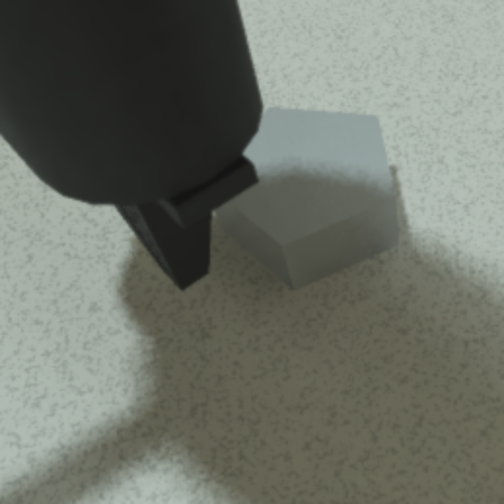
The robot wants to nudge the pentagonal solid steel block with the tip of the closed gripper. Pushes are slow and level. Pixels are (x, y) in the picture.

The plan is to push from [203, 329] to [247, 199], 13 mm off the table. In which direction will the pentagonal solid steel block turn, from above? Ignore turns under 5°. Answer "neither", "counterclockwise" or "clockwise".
clockwise
